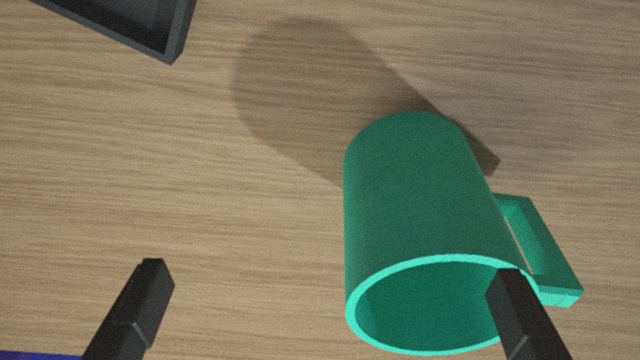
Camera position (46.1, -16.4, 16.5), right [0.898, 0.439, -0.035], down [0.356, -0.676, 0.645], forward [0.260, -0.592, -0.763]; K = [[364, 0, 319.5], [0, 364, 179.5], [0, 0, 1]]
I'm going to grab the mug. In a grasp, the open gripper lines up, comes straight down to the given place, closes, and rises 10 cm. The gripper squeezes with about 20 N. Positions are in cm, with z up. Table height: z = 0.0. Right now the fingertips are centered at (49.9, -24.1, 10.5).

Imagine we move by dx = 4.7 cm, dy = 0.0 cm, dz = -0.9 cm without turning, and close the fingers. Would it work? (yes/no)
no

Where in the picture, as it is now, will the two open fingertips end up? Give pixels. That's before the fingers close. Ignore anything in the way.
(322, 289) and (592, 297)

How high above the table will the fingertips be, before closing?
9.5 cm

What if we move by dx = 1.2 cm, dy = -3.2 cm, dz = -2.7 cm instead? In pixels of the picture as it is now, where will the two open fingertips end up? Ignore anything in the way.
(207, 266) and (432, 273)

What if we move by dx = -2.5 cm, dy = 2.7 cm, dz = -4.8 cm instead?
(161, 80) and (441, 84)

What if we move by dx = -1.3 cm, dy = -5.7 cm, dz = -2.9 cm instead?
(138, 275) and (347, 281)
